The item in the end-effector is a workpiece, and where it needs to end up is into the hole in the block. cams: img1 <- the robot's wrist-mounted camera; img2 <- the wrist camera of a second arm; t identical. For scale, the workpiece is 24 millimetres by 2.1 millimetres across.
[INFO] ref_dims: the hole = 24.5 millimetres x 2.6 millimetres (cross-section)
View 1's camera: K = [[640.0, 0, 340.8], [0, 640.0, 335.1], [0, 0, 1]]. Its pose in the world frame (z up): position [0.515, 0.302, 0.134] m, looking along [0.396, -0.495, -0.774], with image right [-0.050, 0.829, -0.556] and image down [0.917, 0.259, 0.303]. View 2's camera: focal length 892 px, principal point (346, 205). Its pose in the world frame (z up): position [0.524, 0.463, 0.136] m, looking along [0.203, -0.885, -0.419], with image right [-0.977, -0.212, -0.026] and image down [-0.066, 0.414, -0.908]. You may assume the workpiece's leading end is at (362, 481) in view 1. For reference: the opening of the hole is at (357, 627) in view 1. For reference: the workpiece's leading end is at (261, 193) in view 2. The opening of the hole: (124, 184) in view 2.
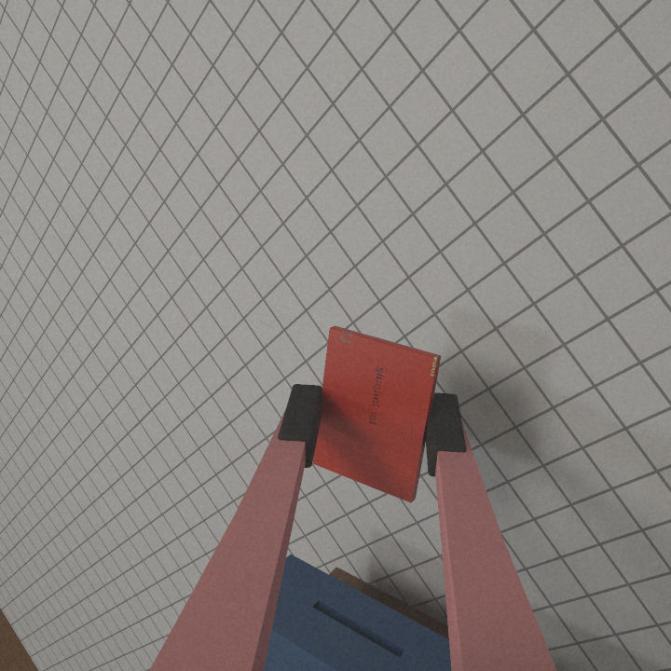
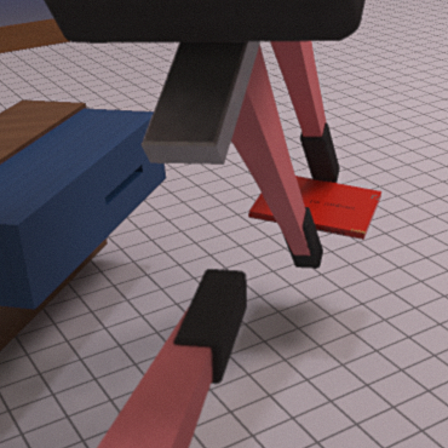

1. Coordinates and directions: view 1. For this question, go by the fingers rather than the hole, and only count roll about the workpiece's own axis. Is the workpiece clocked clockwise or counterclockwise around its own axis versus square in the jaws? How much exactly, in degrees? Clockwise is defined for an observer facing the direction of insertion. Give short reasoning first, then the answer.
Across its leading end, its midline runs from (315, 462) to (413, 501)
Square in the fingers, that would run from (307, 473) to (417, 489)
So it's rolled about 25° clockwise
Answer: clockwise, 25°
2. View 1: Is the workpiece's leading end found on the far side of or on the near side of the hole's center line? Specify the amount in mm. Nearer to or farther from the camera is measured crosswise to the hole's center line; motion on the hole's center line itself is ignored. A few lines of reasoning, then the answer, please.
View 1: leading end at (362, 481), hole at (357, 627)
View 2: leading end at (261, 193), hole at (124, 184)
Let g be the gap along the axis, d the offset away from view 1's camera, and s the offset to the right in view 1
s ≈ -1.4 mm
In view 1 it looks 28.6 mm out along the axis: 0.67 g + 0.74 d = 28.6
In view 2 it looks 37.3 mm out along the axis: 0.9 g + 0.35 d - 0.26 s = 37.3
Solving: g = 40.1 mm, d = 2.3 mm
Answer: far side, 2.3 mm
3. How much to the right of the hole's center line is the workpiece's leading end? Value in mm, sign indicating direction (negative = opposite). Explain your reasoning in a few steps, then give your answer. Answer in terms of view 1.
Leading end at (362, 481), hole at (357, 627)
Gap along the axis ≈ 40.1 mm
Pushed straight in, it lands at (351, 619)
Its miss has a component of 6.1 px left
Scale that way ≈ 4.21 px/mm
Offset = 6.1 / 4.21 = 1.4 mm
Answer: -1.4
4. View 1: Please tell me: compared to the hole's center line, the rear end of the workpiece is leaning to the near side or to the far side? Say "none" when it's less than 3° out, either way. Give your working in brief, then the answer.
If it were straight, the workpiece would be seen about 54° from end-on
It's seen about 60° from end-on
Its rear end leans 60 - 54 = 6° to the far side, so its leading end points to the near side
Answer: far side
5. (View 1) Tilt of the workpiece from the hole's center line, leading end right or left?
left
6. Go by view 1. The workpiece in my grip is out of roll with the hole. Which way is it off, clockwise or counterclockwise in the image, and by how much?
Counterclockwise, by 4°.
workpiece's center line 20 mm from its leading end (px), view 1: (375, 395)
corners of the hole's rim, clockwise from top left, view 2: (104, 197), (142, 164), (143, 172), (106, 206)
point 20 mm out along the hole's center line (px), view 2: (190, 188)
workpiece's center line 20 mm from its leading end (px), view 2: (331, 206)
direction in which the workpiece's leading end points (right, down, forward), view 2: [-0.97, -0.18, 0.15]
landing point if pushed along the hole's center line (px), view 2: (128, 184)
